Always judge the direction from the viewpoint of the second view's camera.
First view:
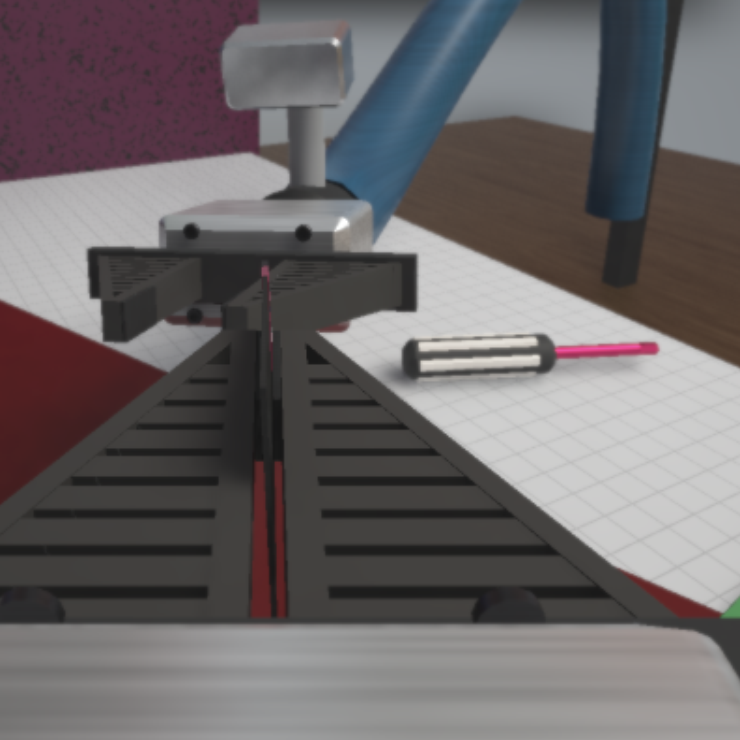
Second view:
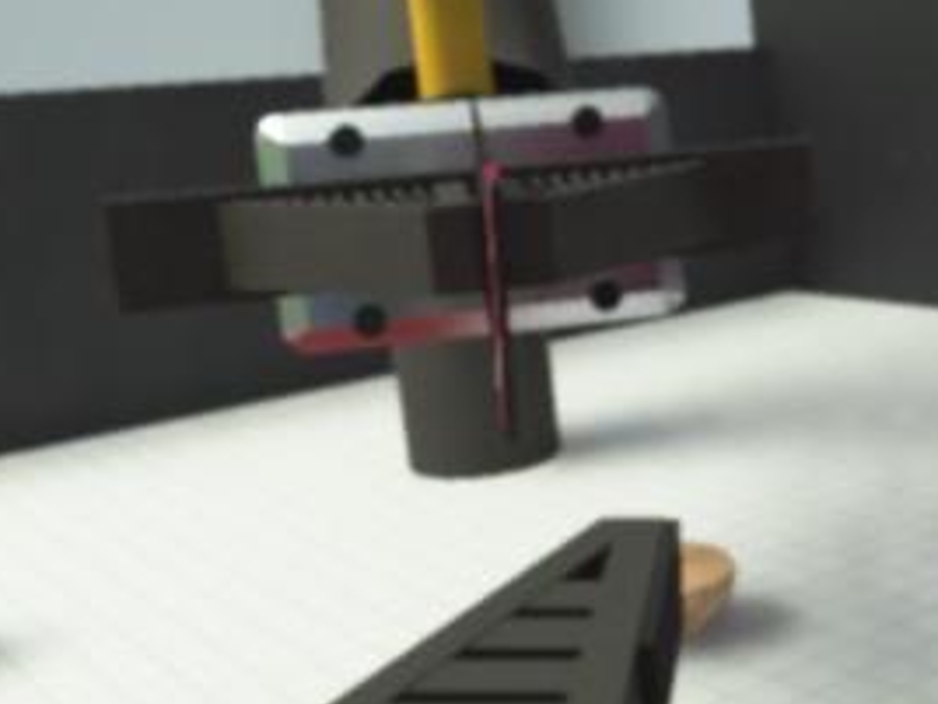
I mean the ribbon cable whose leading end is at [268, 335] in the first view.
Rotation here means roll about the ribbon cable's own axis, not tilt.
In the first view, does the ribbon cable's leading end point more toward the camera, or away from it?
Away

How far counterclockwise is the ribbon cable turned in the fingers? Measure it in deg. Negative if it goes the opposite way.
-2.5
